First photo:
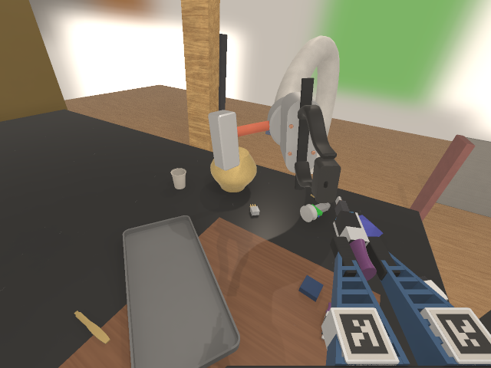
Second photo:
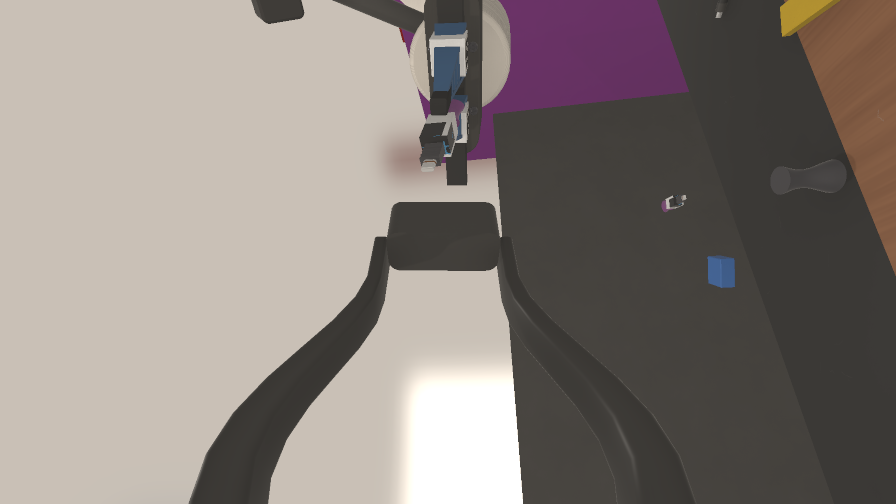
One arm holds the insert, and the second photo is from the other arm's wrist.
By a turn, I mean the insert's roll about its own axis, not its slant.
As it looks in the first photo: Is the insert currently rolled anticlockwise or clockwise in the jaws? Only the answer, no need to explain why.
Clockwise
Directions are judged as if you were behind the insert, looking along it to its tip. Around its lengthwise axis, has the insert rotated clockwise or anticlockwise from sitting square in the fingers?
Clockwise
